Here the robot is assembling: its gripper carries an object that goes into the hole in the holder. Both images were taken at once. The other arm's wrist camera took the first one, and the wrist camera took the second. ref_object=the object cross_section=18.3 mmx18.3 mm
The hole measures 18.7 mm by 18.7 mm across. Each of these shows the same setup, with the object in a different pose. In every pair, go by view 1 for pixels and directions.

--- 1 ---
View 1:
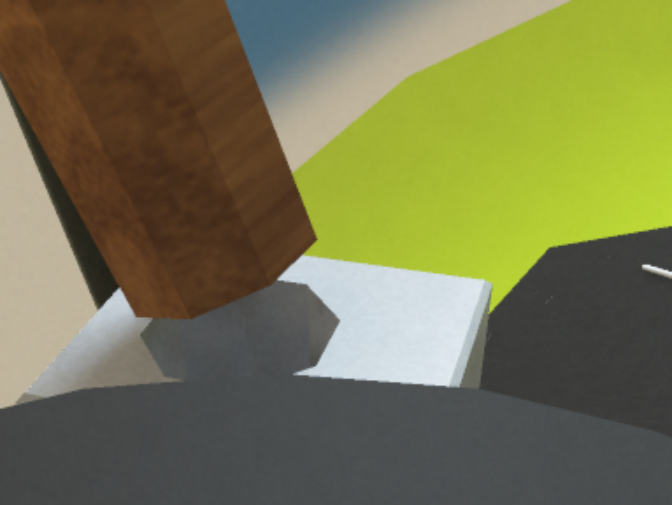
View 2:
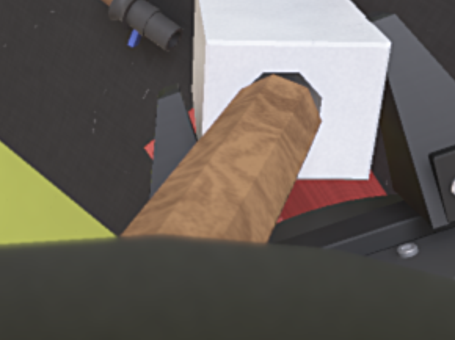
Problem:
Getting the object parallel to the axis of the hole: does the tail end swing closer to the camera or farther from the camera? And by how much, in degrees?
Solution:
Closer, 8 degrees
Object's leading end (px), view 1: [222, 263]
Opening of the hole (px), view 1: [240, 327]
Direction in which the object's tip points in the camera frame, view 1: [0.36, 0.76, 0.53]

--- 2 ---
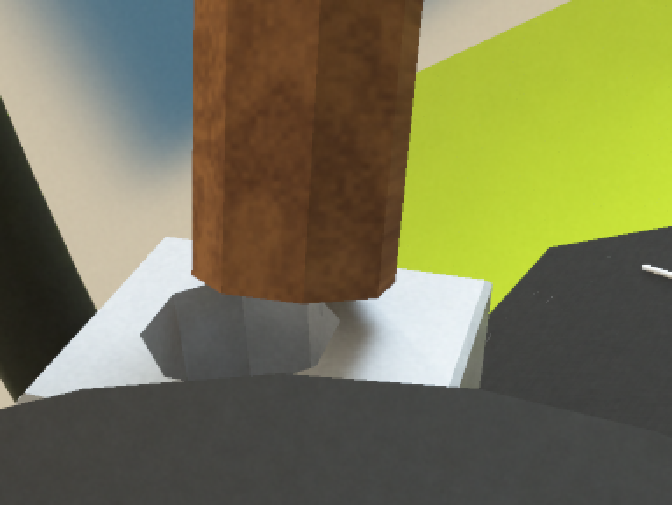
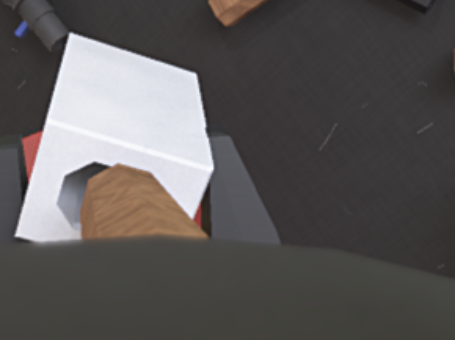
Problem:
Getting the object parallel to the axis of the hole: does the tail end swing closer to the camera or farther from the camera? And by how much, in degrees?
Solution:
Closer, 19 degrees
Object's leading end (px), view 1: [294, 278]
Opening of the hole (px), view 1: [240, 327]
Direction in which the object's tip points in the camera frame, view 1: [-0.05, 0.93, 0.37]

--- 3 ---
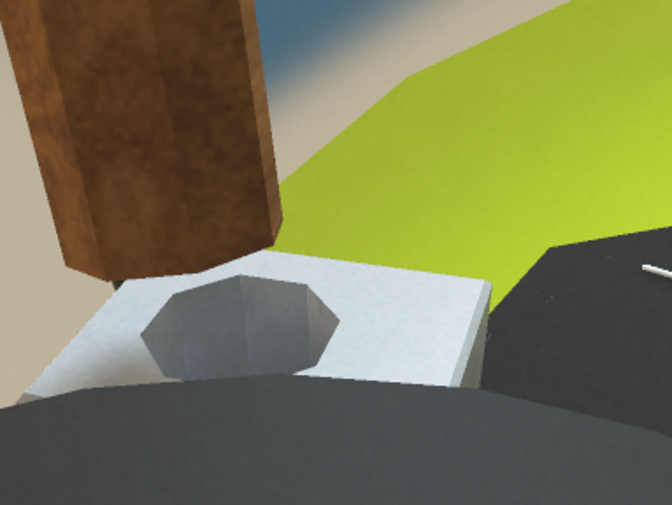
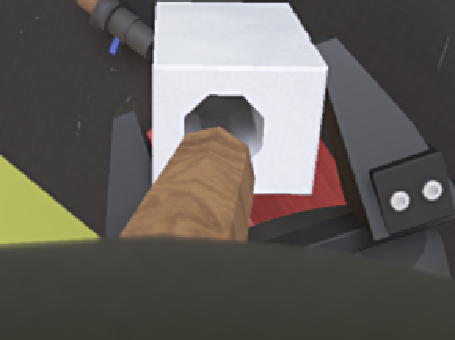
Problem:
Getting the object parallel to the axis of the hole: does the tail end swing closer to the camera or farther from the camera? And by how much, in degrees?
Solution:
Closer, 13 degrees
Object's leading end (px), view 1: [177, 242]
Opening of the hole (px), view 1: [240, 327]
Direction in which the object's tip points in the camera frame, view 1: [0.13, 0.87, 0.47]
